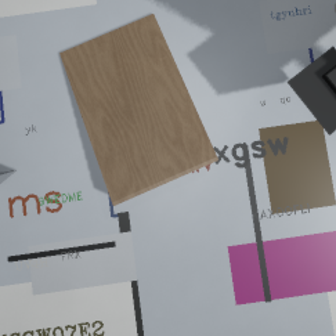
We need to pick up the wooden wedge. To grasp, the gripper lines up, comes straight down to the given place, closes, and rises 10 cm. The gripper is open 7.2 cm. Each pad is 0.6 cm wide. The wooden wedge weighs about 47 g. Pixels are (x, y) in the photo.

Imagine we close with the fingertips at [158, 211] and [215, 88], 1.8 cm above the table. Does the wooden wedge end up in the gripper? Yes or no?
No
